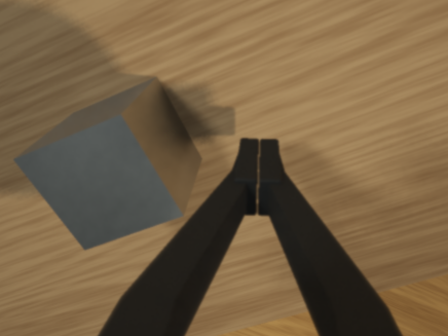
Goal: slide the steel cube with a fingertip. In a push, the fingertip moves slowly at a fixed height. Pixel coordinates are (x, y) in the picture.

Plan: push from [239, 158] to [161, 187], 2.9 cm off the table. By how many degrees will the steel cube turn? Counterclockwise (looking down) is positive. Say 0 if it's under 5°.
-23
